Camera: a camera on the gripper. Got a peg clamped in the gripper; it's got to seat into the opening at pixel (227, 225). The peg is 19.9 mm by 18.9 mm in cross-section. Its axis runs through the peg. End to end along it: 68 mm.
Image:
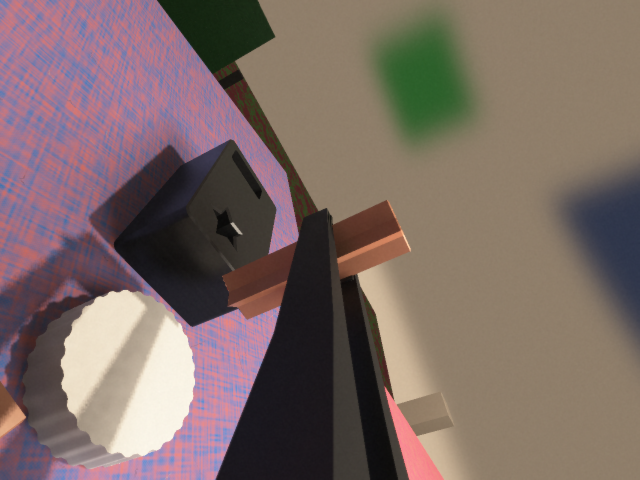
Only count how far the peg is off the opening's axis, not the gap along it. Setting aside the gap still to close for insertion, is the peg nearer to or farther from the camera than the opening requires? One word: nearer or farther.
nearer
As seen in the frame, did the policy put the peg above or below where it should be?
Below
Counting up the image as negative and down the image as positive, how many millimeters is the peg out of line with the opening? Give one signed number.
+28.5 mm
